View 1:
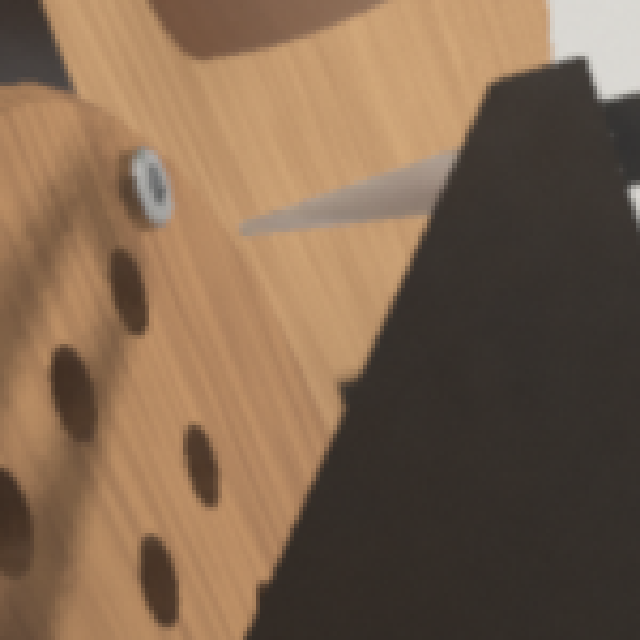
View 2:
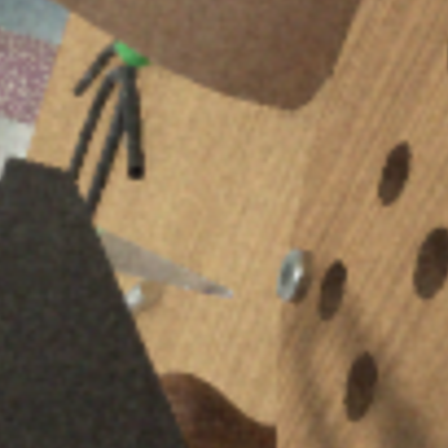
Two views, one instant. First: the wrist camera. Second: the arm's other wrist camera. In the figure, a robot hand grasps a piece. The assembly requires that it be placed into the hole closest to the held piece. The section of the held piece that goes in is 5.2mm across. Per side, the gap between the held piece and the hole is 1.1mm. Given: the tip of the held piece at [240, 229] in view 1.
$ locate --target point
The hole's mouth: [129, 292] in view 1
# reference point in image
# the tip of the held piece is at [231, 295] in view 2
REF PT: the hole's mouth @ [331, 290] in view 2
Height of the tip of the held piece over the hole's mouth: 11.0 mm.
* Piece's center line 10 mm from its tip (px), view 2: [149, 265]
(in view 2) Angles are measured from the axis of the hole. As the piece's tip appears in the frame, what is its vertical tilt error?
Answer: Tip tilted down
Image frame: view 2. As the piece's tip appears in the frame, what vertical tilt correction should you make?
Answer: Tip tilted up
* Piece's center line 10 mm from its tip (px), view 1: [367, 201]
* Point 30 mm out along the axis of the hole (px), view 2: [80, 223]
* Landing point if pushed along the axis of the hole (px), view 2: [322, 319]
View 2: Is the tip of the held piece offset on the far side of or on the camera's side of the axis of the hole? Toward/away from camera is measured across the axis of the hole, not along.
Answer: Far side
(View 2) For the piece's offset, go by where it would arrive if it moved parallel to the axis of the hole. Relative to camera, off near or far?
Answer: Far
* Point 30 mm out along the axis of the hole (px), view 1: [493, 200]
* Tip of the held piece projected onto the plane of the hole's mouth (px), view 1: [110, 263]
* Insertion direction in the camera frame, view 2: [0.96, 0.26, 0.11]
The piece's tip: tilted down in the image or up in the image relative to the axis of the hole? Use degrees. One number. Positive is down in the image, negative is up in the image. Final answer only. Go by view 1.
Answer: -2
